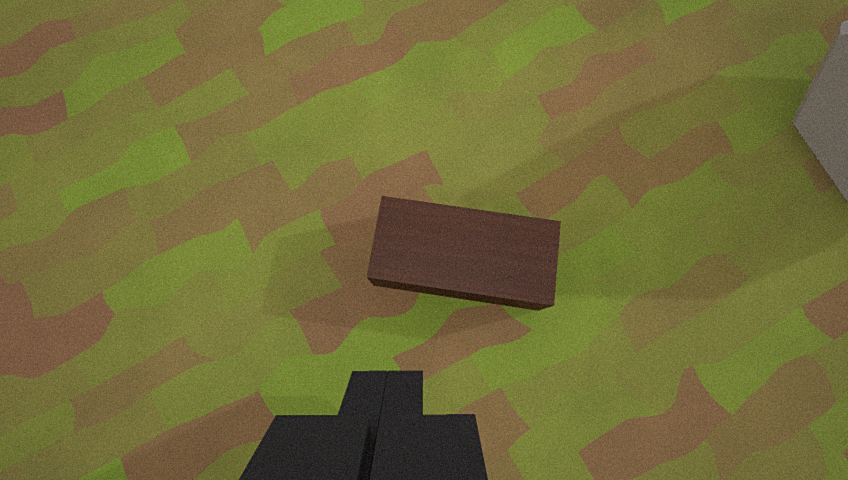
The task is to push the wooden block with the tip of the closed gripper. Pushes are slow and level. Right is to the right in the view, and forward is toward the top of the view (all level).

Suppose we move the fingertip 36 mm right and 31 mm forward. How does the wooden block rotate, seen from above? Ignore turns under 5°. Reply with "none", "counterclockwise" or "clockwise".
counterclockwise

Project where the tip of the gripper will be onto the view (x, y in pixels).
(512, 283)

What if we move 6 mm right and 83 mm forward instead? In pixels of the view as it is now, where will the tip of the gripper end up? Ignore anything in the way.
(411, 127)

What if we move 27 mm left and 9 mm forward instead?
(294, 363)
